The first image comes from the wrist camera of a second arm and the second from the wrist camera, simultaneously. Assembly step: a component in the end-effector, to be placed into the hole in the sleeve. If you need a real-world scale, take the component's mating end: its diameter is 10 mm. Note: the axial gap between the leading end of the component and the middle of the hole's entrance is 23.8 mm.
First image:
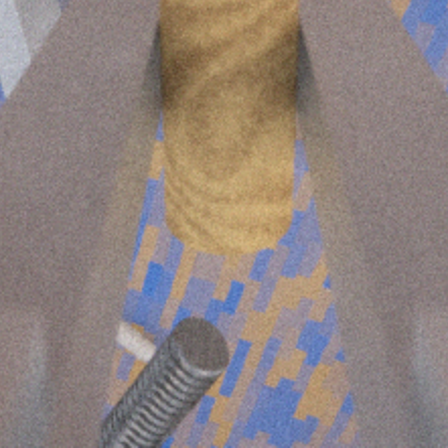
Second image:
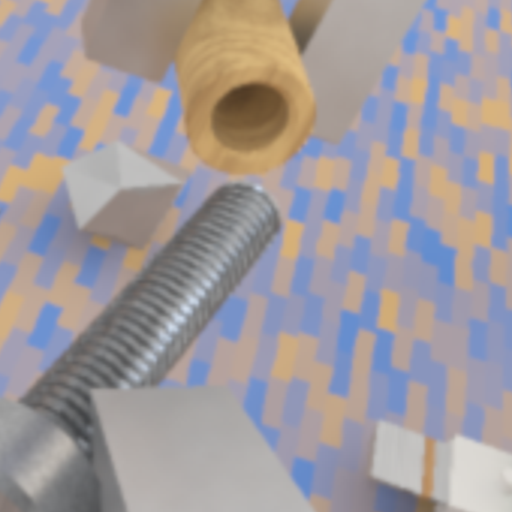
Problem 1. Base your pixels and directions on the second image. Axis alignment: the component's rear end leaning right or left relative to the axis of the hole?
left
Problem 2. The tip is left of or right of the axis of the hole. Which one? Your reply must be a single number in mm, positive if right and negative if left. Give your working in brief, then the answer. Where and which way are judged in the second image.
Tip at [245, 213], hole at [250, 122]
Gap along the axis ≈ 23.8 mm
Pushed straight in, it lands at [224, 117]
Its miss has a component of 24.7 px left
Scale that way ≈ 7.26 px/mm
Offset = 24.7 / 7.26 = 3.4 mm
Answer: -3.4
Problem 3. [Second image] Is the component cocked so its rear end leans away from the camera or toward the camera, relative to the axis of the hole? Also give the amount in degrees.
14° toward
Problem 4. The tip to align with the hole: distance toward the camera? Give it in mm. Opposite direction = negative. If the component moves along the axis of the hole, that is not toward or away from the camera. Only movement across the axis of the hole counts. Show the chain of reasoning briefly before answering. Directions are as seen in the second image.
The second image: tip at [245, 213], hole at [250, 122]
The first image: tip at [203, 343], hole at [228, 215]
Let g be the gap along the axis, d the offset away from the second image's camera, and s the offset to the right in the second image
s ≈ -3.4 mm
In the second image it looks 10.8 mm out along the axis: 0.53 g + 0.85 d + 0.02 s = 10.8
In the first image it looks 18.9 mm out along the axis: 0.81 g - 0.46 d + 0.37 s = 18.9
Solving: g = 23.7 mm, d = -2.0 mm
Answer: -2.0
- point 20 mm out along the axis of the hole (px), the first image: [228, 326]
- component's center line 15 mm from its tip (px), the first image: [159, 399]
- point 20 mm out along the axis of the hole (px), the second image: [271, 201]
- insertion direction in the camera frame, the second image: [0.03, -0.65, 0.76]
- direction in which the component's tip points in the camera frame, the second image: [0.53, -0.51, 0.68]
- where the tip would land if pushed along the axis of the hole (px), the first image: [202, 212]
